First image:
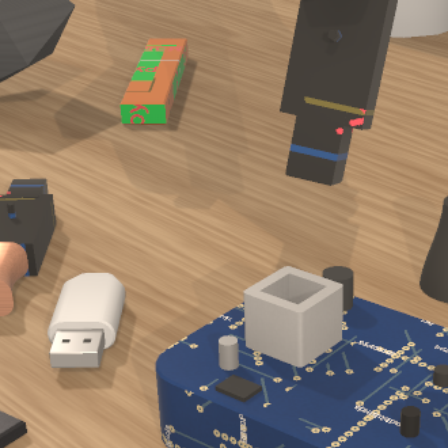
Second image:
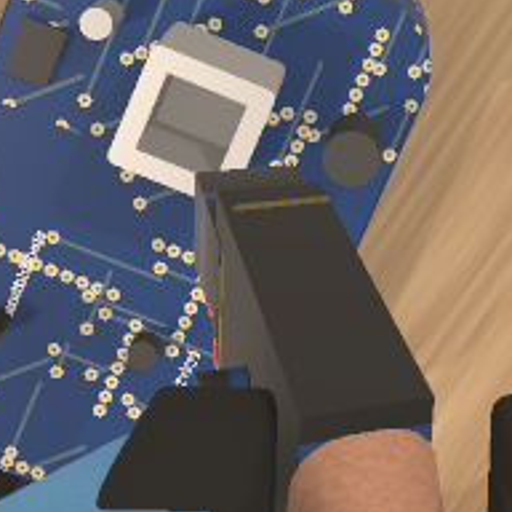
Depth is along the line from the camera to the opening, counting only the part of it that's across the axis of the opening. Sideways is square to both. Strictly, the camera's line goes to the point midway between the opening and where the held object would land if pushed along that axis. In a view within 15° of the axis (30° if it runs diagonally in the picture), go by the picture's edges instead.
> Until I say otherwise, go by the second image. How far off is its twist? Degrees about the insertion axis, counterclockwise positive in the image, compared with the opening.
+21
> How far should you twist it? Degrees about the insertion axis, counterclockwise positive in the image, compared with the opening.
-21
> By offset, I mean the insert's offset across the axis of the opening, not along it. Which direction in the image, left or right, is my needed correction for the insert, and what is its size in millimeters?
Left, 9.4 mm
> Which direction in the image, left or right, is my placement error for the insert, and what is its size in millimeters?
Right, 9.4 mm
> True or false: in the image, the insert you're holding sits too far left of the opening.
False
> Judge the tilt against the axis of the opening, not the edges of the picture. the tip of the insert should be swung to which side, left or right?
right
